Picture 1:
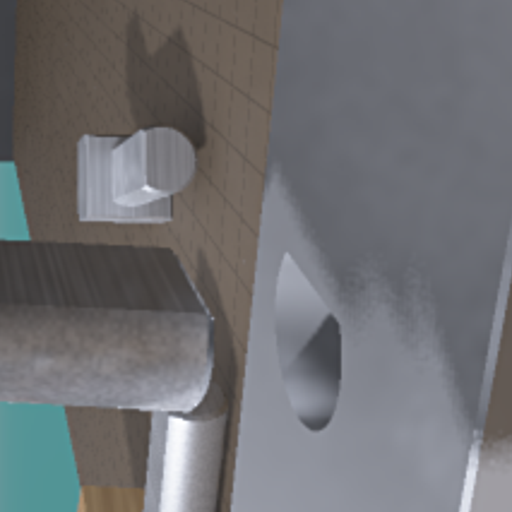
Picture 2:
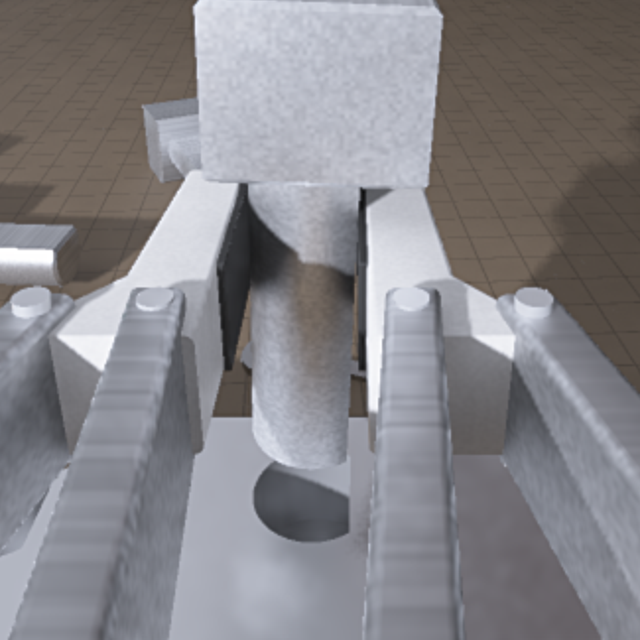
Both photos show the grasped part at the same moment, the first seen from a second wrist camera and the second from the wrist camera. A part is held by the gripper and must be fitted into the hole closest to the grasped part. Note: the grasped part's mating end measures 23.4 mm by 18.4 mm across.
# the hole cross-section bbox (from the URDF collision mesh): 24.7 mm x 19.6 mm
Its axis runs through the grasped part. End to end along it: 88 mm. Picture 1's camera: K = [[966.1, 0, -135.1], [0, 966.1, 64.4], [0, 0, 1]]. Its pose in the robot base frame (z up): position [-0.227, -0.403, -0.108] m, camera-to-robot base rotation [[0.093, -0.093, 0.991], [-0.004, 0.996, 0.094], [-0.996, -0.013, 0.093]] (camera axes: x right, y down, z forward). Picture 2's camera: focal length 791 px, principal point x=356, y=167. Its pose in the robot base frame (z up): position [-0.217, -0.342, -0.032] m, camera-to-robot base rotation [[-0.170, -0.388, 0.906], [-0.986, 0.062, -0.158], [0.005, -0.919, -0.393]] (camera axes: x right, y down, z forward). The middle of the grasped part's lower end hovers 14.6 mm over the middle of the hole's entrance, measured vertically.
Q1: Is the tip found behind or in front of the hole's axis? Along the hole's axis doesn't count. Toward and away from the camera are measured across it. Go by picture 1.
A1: behind

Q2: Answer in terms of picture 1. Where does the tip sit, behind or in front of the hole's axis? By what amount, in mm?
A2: behind, 2 mm

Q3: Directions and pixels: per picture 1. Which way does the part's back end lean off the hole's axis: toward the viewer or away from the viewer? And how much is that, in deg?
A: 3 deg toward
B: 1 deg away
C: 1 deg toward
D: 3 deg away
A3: A

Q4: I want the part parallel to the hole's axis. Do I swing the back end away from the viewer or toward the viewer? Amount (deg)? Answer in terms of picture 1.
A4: away, 3 deg

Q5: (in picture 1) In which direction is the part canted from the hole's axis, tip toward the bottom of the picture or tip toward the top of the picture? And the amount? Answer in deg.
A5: down, 1 deg

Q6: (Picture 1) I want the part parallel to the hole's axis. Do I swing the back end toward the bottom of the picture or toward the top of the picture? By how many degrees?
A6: down, 1 deg

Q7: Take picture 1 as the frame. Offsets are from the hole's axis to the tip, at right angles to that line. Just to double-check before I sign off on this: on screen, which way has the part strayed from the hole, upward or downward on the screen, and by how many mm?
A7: Upward, 1 mm

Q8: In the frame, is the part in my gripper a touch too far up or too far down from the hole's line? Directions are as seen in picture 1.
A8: up
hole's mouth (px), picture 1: x=305, y=334
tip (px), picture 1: x=190, y=322
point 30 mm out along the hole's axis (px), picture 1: x=78, y=325
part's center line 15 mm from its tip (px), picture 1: x=80, y=317
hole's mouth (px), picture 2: x=313, y=492
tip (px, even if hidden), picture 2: x=312, y=428
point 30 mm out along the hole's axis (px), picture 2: x=311, y=371
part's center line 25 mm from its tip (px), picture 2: x=315, y=324
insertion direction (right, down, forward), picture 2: [-0.01, 0.92, 0.39]
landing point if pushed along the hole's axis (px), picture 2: x=313, y=484
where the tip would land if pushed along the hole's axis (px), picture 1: x=299, y=326
